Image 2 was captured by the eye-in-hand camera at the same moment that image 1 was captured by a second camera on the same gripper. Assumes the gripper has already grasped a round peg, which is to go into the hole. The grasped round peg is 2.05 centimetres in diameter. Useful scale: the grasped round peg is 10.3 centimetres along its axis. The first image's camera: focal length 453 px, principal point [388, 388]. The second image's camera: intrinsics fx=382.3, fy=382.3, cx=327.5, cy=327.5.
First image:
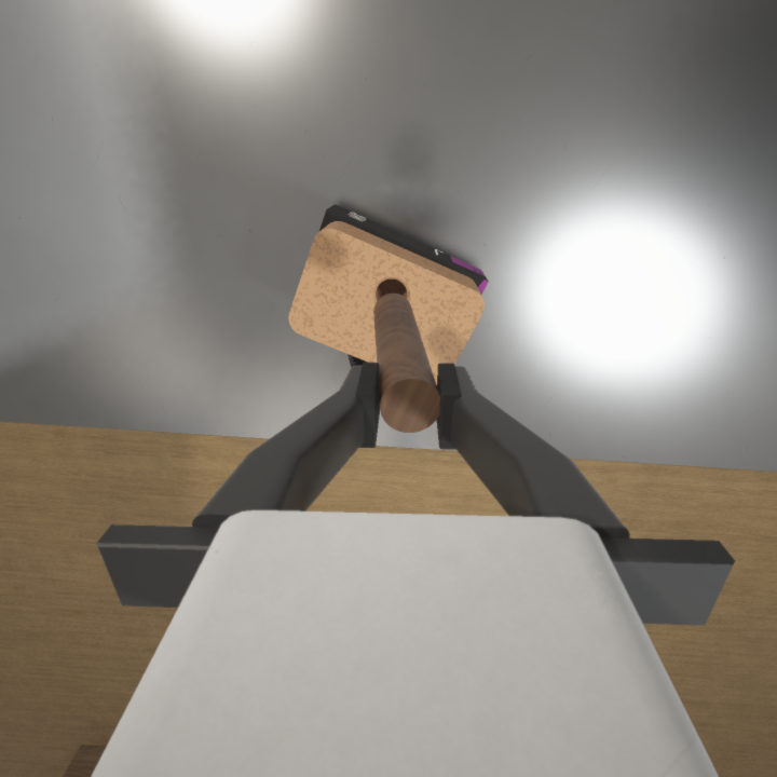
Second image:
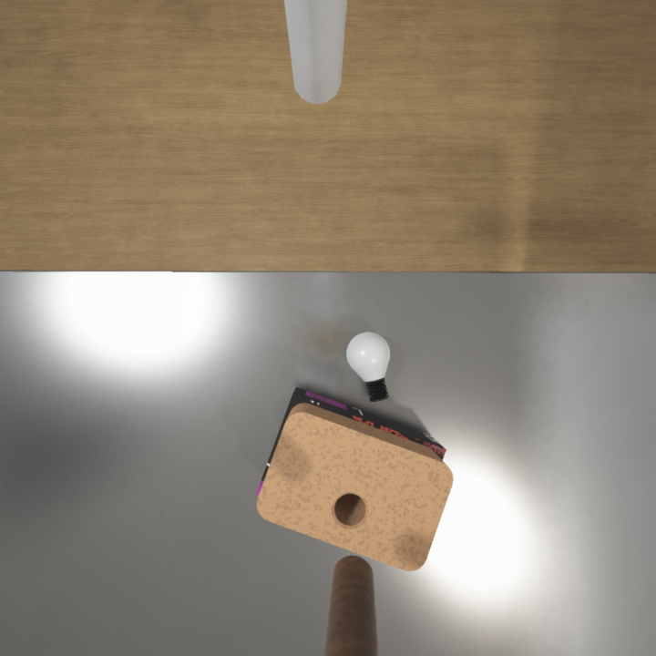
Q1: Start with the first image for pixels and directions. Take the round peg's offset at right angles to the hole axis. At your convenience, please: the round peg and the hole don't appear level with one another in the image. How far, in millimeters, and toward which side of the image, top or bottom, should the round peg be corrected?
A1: Toward the bottom, 6.8 mm
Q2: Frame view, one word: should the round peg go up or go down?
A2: down
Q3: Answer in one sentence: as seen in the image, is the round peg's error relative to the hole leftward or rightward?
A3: Its error is rightward.
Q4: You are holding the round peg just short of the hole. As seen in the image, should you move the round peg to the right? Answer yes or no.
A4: No
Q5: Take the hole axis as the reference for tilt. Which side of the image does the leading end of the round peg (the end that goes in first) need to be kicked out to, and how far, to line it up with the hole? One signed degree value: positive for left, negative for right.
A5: -5°
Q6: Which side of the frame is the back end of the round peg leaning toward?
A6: Right
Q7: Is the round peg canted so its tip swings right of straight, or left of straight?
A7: Left
